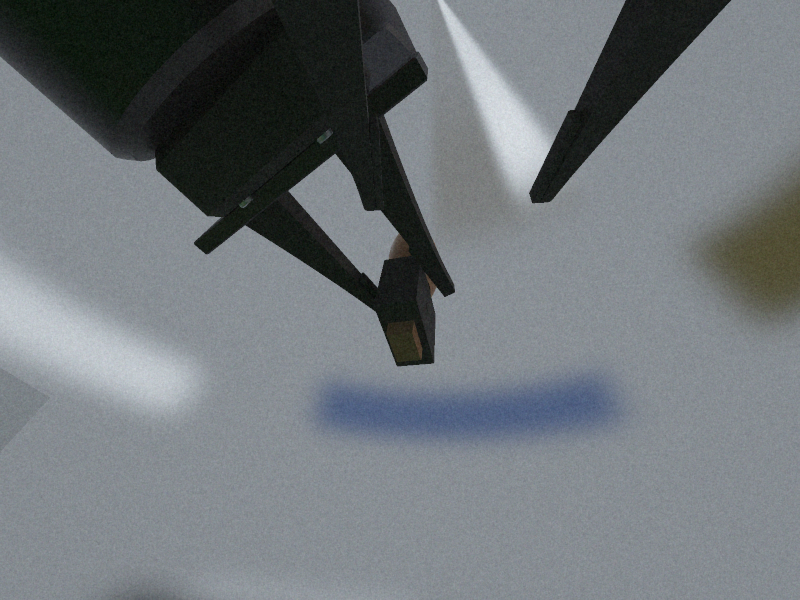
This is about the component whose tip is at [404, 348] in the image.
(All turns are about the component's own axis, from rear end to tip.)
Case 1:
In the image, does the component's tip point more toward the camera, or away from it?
toward
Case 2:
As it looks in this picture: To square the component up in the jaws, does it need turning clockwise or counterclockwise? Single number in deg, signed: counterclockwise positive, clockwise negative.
22
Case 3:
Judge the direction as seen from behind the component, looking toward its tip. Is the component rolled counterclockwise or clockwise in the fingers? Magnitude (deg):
counterclockwise, 22°
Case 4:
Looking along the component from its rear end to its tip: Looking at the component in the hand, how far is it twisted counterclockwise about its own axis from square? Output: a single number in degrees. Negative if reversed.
22
